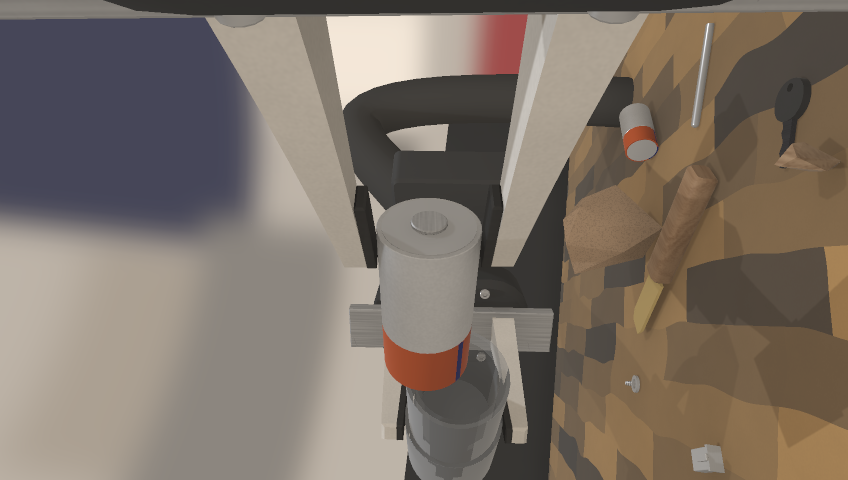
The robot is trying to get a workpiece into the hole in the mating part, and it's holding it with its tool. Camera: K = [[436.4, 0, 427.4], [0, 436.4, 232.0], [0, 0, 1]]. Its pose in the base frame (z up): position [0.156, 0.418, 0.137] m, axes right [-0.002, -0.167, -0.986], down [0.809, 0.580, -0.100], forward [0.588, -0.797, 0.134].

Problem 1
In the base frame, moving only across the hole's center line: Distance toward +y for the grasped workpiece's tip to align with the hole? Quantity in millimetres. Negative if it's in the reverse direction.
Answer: 0.6
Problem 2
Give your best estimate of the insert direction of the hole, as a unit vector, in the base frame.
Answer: [0.98, -0.17, 0.03]
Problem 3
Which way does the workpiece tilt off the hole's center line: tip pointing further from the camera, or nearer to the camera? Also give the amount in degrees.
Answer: nearer, 10 degrees
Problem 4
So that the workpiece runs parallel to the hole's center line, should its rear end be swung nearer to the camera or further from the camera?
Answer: nearer
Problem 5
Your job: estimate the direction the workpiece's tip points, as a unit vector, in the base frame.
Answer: [1.00, 0.00, 0.02]
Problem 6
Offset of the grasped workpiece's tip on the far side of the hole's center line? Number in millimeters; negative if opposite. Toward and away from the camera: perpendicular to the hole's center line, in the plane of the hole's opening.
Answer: 1.7
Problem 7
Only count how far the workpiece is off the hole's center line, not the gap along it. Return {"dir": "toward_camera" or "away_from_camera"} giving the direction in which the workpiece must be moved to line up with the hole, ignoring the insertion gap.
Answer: {"dir": "toward_camera"}
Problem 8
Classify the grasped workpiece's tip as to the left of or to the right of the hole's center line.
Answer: left
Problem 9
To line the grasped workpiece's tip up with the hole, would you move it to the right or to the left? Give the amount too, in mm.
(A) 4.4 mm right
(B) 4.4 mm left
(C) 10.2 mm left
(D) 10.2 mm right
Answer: D
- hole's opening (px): (457, 374)
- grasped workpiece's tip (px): (426, 355)
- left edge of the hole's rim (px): (415, 372)
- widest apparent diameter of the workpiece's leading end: 83 px
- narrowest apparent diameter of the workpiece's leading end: 68 px
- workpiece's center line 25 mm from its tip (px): (427, 297)
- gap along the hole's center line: 8.5 mm
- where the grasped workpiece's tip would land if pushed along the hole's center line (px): (426, 367)
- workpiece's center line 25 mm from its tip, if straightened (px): (425, 309)
